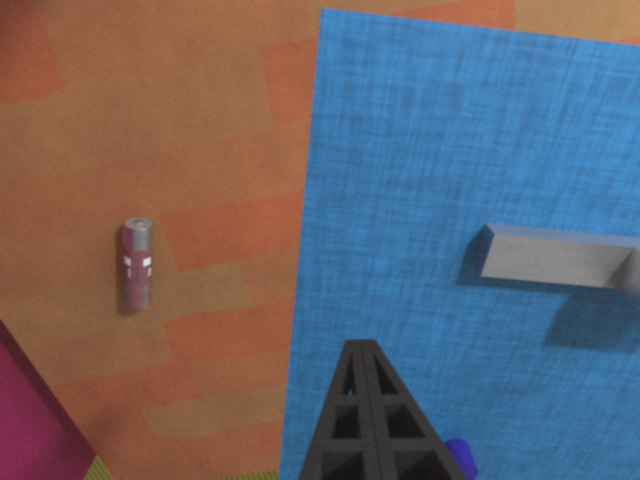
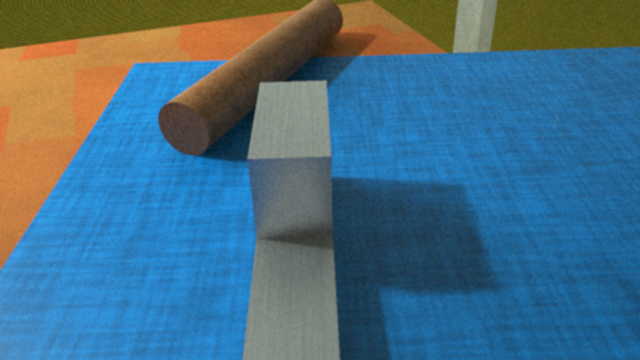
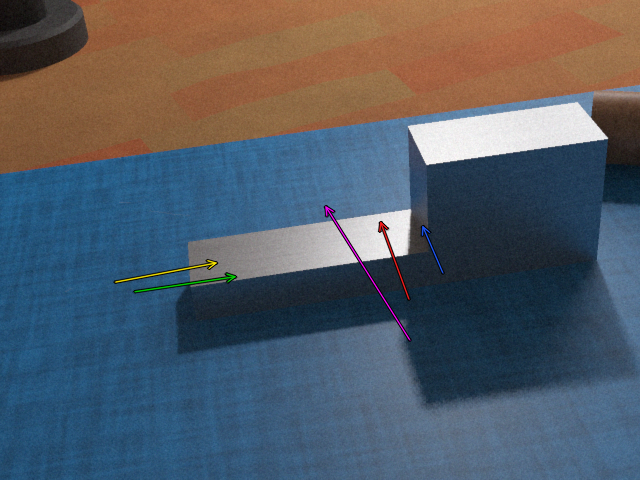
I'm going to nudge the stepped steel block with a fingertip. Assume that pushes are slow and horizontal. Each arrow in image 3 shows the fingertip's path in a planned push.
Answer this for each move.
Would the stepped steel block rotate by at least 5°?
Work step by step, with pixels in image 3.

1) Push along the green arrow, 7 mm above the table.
Center of mass: [446, 214]
Path: [134, 291] to [234, 276]
The line of the push goes through the center of mass.
That leaves almost no lever to turn it.
Answer: No.
